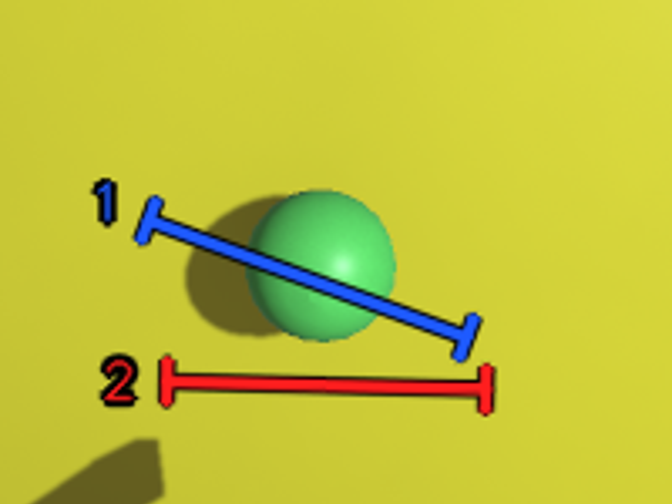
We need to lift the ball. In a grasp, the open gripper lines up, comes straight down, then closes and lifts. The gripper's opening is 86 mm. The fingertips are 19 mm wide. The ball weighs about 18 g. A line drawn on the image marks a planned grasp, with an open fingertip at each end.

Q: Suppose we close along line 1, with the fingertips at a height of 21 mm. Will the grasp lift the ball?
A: Yes
